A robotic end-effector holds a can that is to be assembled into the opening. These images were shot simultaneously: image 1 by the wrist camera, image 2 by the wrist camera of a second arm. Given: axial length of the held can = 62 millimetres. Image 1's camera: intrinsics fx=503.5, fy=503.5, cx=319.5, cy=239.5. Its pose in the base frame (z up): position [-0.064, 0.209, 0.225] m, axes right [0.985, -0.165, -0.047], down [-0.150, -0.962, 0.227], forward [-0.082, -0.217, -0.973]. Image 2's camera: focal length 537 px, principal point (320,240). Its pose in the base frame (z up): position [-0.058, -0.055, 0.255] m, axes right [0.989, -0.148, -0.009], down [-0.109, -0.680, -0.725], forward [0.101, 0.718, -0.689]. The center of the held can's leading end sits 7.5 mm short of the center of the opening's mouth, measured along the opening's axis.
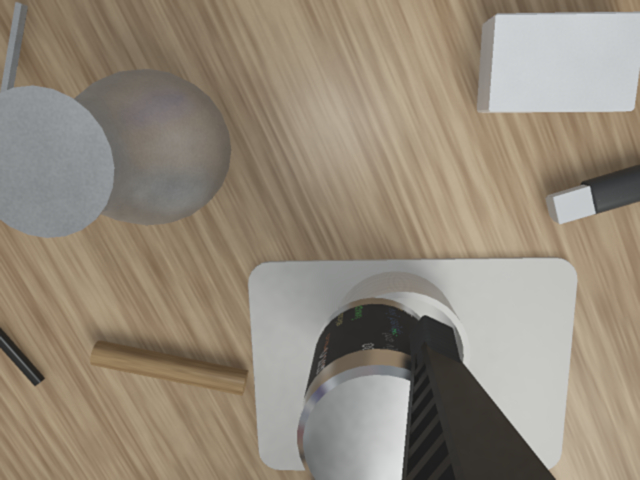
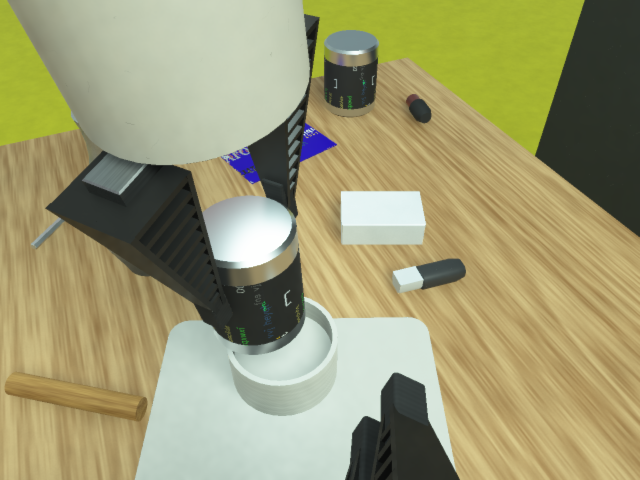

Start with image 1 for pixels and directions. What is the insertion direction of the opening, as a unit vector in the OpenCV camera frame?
[0.05, -0.23, 0.97]

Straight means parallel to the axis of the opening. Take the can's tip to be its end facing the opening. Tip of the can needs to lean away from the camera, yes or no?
No

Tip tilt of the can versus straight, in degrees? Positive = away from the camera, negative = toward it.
+2°

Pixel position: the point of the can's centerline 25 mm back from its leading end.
(376,382)

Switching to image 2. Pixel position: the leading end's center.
(259,318)

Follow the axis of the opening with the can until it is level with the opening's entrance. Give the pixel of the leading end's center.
(260,327)

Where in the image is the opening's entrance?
(281,336)

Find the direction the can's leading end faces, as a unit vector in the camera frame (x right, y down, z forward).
[0.05, 0.74, 0.67]

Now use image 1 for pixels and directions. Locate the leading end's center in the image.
(374,352)

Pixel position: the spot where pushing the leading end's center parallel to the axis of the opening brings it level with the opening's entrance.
(373,344)

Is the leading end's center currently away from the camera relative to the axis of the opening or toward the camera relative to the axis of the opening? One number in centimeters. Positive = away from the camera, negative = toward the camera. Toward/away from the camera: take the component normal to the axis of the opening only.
-0.75

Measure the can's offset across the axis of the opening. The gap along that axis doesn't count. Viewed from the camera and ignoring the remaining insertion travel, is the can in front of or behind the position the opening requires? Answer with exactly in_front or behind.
in_front

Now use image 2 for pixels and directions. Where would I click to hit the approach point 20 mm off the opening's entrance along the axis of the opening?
(279,311)

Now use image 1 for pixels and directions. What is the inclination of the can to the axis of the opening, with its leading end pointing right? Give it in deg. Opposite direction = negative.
2

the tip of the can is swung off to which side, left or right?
right

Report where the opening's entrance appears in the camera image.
(400,356)

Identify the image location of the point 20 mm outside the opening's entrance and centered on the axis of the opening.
(406,380)
